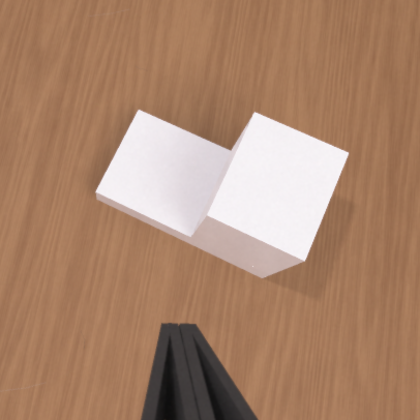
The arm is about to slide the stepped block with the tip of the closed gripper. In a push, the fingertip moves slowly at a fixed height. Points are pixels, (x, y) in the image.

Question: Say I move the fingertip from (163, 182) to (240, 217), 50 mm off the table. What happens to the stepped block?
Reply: It slides, and turns counterclockwise by about 30° (seen from above).

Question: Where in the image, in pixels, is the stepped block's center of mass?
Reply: (234, 195)

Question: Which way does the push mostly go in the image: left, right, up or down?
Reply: right
